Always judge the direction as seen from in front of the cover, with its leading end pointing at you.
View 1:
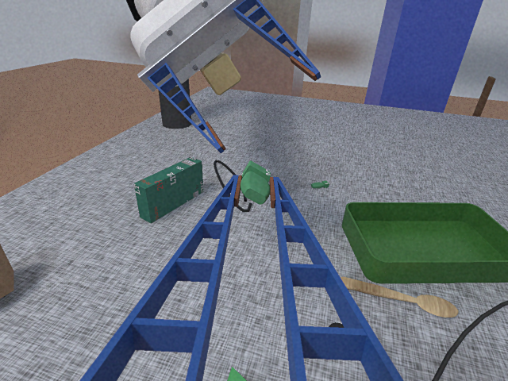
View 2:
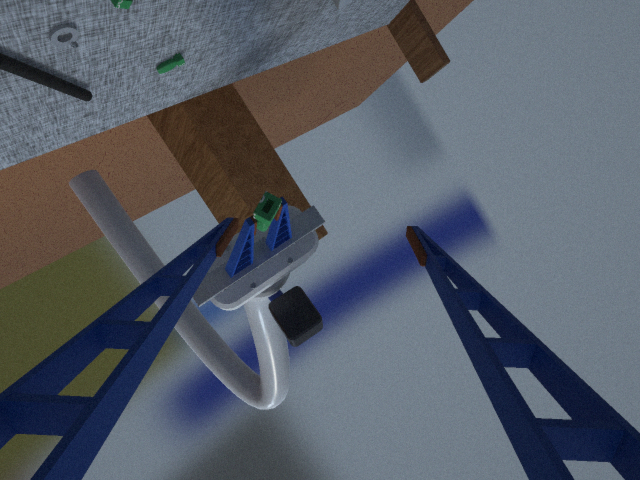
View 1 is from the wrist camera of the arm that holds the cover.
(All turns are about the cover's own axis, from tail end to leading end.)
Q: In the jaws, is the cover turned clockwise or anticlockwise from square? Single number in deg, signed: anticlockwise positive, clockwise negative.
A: 28
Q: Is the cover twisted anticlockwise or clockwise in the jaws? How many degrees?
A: 28° anticlockwise
